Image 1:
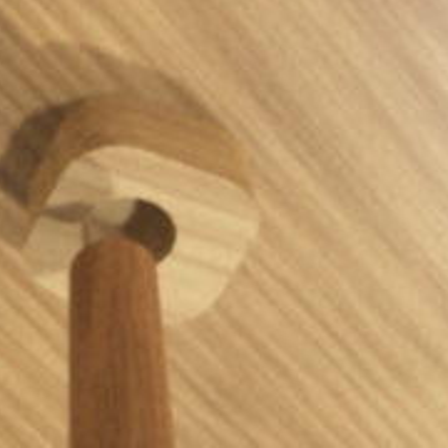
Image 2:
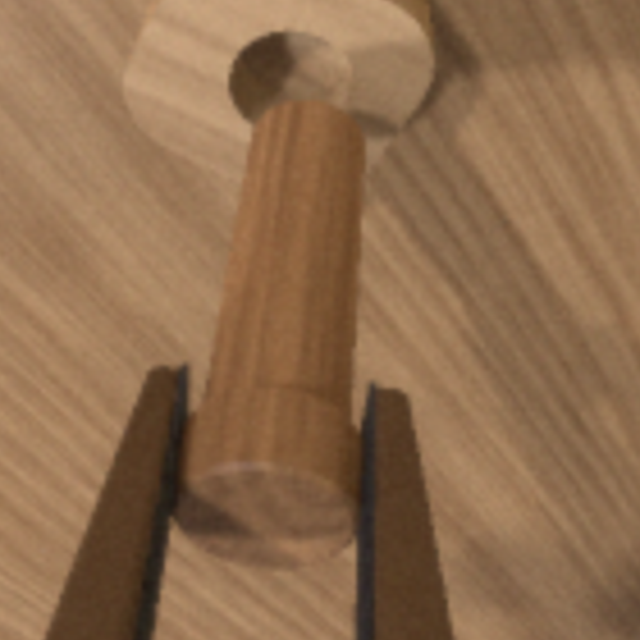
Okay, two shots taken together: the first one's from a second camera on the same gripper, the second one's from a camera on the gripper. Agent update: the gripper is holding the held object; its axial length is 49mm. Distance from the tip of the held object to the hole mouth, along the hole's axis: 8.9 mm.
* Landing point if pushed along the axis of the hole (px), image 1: [111, 226]
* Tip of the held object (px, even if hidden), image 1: [112, 270]
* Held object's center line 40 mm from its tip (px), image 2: [274, 430]
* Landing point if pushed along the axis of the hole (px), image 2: [312, 101]
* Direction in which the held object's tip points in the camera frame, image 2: [0.06, -0.71, 0.70]
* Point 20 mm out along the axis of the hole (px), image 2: [278, 189]
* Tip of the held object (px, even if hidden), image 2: [308, 144]

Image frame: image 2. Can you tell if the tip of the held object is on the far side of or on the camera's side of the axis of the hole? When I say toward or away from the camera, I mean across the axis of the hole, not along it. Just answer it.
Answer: Far side

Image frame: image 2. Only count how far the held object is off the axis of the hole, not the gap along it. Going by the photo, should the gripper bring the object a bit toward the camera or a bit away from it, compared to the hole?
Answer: A bit toward the camera, 1.8 mm.
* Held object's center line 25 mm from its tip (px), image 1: [120, 416]
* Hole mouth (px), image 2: [291, 86]

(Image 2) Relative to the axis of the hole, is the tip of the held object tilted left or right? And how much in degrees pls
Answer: Right, 1°
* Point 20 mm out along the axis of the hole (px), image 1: [133, 341]
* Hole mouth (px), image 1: [128, 235]

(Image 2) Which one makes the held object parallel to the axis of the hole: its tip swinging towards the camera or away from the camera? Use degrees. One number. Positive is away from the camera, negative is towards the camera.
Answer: 2
